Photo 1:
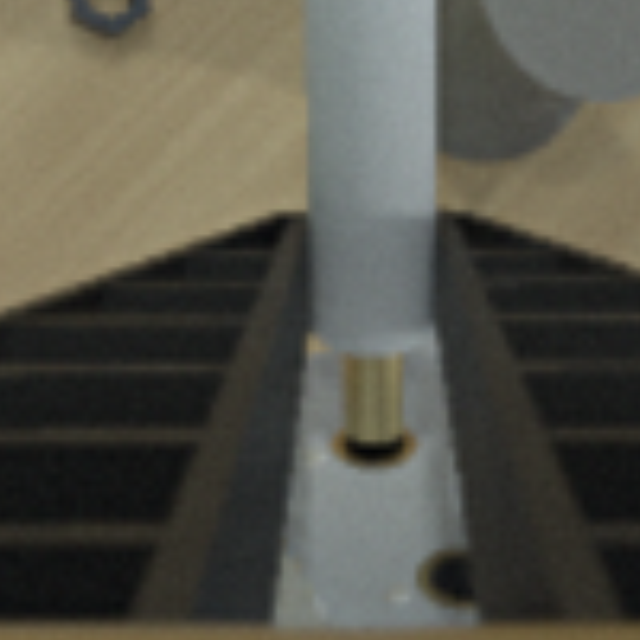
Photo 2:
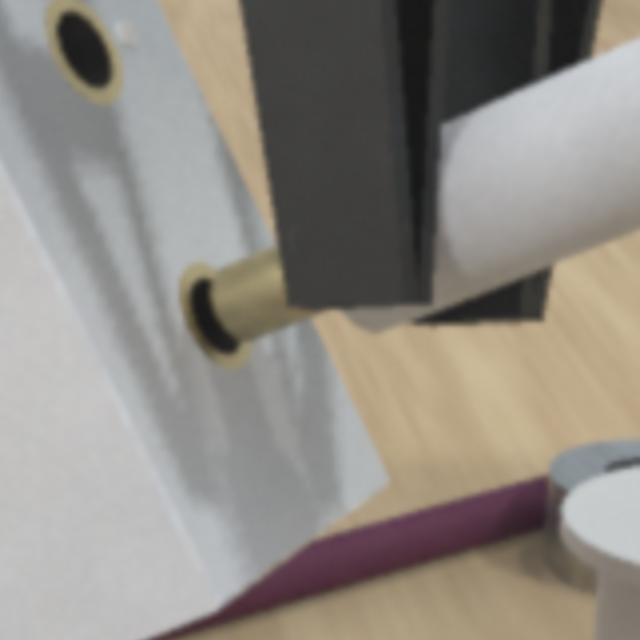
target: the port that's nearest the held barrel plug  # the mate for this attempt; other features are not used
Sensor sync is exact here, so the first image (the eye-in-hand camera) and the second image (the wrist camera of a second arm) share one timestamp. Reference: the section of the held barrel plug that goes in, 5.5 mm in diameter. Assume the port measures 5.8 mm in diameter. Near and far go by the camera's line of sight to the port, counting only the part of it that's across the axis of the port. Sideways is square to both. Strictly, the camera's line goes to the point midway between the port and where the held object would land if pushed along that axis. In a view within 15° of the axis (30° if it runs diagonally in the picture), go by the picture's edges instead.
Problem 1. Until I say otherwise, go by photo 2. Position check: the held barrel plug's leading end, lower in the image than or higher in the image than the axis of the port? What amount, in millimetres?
higher, 0.1 mm
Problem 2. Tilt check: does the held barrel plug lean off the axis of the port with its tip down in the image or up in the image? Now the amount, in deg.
up, 3°
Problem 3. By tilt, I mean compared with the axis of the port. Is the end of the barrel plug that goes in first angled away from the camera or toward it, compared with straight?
away
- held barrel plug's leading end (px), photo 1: [373, 434]
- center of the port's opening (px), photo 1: [374, 444]
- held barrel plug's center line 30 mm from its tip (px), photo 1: [370, 126]
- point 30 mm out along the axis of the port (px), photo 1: [367, 146]
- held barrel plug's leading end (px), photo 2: [228, 308]
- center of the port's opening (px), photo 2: [215, 316]
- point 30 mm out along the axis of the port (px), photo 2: [576, 139]
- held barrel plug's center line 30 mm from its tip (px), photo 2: [596, 153]
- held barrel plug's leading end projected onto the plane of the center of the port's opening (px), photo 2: [215, 314]
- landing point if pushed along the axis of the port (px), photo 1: [374, 445]
